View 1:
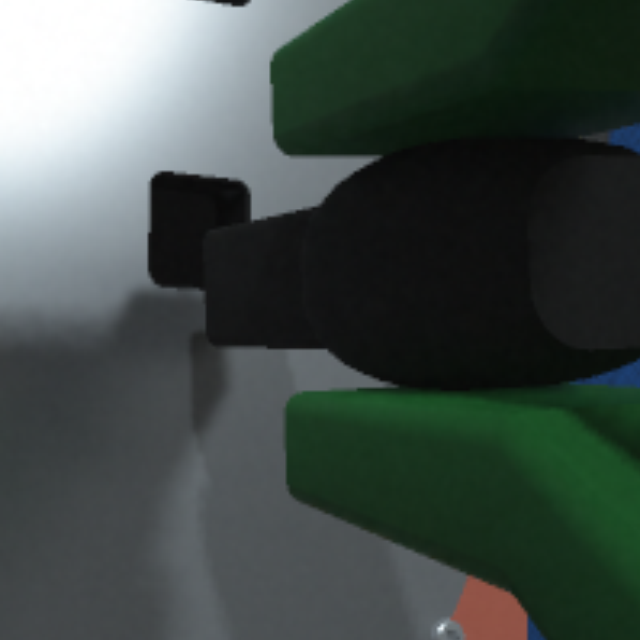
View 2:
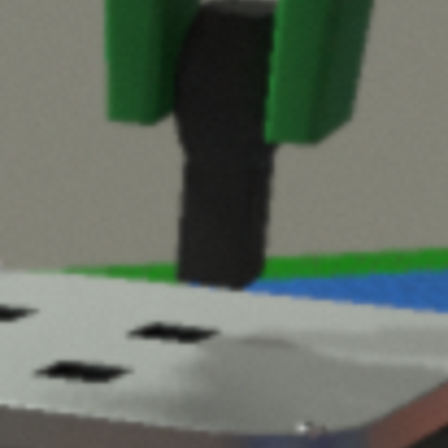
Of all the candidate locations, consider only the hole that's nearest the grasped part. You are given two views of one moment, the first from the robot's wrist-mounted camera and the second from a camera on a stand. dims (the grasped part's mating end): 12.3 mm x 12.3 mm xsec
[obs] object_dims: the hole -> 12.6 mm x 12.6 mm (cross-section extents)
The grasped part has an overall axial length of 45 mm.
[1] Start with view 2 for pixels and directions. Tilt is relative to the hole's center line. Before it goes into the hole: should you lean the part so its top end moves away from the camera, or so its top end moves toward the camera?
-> away
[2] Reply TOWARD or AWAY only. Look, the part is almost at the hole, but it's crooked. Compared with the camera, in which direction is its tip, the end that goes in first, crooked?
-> AWAY
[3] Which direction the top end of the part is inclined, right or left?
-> It is inclined to the right.
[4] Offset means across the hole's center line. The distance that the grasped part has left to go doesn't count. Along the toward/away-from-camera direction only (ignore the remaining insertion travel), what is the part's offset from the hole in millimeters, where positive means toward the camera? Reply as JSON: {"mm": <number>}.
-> {"mm": 2.2}
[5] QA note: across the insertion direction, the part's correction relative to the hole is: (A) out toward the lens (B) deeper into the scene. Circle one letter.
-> B
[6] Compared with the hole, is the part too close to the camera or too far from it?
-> Too close
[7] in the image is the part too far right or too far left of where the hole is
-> too far right
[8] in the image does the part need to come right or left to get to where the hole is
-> left
